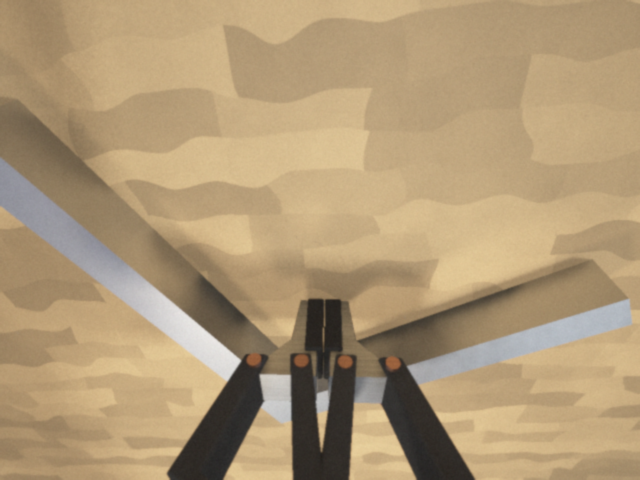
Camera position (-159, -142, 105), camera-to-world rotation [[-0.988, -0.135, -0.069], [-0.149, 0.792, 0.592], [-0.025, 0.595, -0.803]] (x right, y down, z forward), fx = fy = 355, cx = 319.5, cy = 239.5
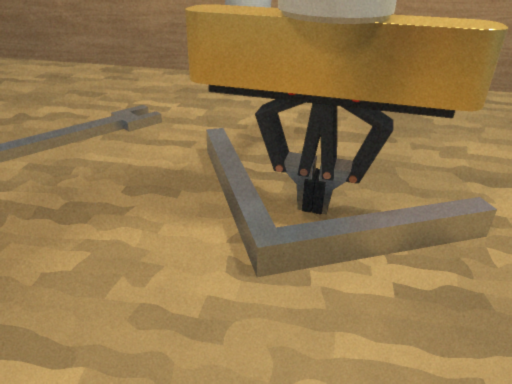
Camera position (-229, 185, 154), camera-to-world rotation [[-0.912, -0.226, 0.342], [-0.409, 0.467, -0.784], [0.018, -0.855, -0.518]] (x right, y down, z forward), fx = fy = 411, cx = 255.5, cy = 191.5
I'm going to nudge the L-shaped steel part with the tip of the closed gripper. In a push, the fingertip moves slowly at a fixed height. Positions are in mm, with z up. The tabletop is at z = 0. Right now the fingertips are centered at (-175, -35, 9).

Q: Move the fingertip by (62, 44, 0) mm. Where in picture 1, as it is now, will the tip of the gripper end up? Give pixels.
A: (177, 361)

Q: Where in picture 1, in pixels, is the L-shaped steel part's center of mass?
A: (302, 323)

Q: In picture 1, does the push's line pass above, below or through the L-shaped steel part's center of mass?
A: Through it

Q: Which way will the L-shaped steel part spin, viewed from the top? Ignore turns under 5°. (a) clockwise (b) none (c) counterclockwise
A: b
